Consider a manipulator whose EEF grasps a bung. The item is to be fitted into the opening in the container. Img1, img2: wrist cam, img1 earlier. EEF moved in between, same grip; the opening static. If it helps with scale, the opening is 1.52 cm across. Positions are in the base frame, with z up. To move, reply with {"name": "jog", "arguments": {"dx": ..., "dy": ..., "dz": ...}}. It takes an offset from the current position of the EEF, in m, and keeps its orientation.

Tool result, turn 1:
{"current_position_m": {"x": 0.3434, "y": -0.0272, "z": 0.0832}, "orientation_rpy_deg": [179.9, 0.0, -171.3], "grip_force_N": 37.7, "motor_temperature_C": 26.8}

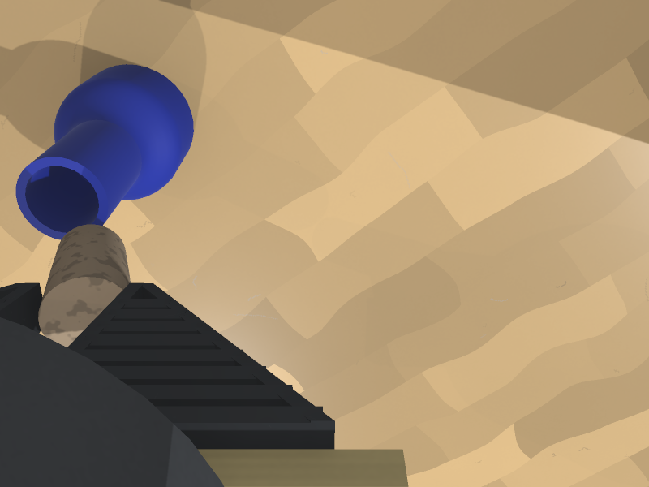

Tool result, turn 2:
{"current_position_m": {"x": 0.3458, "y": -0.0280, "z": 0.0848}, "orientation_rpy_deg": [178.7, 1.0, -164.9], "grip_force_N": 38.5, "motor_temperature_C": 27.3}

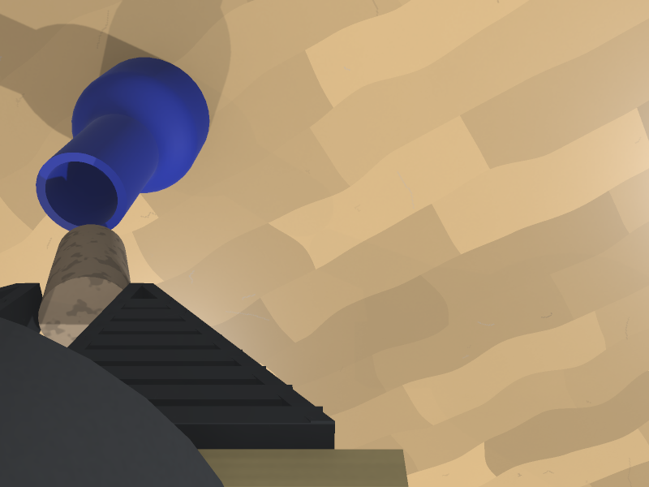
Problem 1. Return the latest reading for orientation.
[178.7, 1.0, -164.9]
